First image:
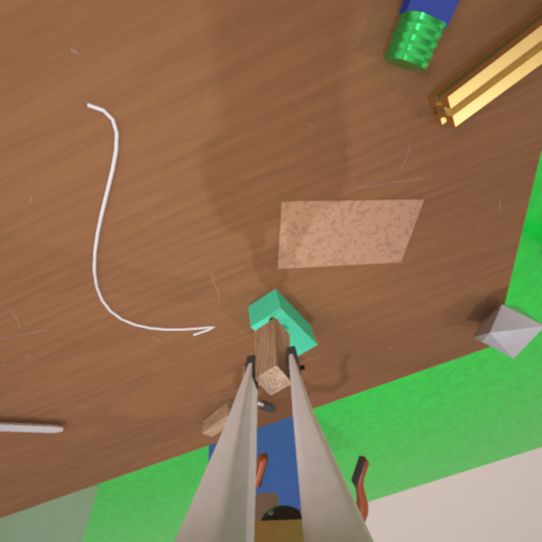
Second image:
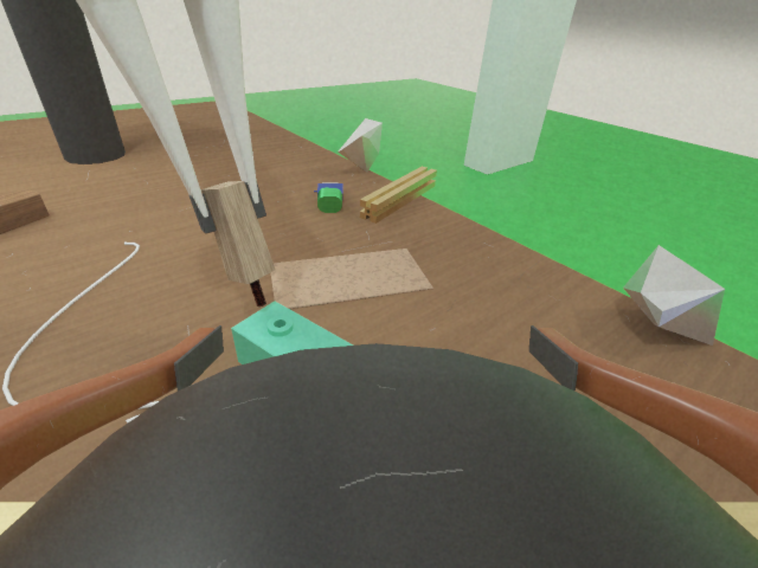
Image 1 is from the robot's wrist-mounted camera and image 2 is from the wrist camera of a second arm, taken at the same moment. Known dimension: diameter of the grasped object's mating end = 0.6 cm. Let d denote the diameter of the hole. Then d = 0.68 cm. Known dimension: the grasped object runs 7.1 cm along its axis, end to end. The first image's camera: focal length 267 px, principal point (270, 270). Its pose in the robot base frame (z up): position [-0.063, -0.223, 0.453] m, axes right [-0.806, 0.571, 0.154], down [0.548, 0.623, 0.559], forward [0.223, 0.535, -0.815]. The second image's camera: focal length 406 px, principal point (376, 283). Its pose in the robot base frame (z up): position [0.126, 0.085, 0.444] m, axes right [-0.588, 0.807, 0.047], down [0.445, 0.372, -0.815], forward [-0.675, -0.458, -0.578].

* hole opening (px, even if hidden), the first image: (280, 333)
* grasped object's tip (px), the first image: (272, 320)
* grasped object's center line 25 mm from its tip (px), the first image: (272, 337)
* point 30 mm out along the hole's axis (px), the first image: (287, 361)
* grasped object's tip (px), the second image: (261, 304)
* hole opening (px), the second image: (279, 323)
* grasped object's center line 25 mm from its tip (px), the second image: (249, 265)
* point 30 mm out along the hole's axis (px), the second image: (274, 279)
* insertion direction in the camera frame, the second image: [-0.05, 0.81, 0.58]
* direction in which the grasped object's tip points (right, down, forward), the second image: [0.17, 0.90, 0.41]
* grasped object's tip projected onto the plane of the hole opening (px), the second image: (261, 305)
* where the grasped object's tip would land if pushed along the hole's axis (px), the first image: (272, 319)
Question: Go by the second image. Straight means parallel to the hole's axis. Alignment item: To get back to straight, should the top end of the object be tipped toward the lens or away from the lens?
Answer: The top end should be tipped 14.1° toward the lens.
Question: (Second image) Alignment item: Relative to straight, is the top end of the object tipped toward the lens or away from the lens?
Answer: The top end is tipped 14.1° away from the lens.
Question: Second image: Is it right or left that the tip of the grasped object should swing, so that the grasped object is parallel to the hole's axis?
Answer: left
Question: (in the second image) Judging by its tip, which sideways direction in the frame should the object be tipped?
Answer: Left
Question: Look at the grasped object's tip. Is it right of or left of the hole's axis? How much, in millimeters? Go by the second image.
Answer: 8.6 mm left
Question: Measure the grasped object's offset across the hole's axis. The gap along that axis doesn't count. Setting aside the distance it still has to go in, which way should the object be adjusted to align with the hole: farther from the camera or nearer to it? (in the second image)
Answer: Nearer
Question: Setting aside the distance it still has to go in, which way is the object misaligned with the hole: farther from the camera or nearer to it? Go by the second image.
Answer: Farther
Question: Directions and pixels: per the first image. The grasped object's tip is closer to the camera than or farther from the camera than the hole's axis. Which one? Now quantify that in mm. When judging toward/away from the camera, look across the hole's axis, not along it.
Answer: 19.8 mm closer
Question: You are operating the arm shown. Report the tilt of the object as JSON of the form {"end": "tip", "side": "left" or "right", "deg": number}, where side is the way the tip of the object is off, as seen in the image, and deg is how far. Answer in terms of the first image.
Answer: {"end": "tip", "side": "right", "deg": 5.7}
